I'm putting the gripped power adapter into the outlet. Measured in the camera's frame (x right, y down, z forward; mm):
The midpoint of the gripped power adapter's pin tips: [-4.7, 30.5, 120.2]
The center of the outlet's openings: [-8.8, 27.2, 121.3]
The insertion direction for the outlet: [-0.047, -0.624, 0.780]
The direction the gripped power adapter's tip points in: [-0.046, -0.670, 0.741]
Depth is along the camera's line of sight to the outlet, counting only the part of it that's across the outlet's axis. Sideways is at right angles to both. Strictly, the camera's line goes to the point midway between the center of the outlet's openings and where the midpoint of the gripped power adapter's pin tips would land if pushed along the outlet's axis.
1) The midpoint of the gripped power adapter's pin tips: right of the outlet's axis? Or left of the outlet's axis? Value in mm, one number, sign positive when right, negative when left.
+4.0

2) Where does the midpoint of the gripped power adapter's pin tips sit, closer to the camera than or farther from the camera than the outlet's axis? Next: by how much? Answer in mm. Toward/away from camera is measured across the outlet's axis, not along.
farther, 1.8 mm

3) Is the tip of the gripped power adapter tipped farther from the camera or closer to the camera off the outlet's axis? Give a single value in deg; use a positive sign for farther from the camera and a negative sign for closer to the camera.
-3
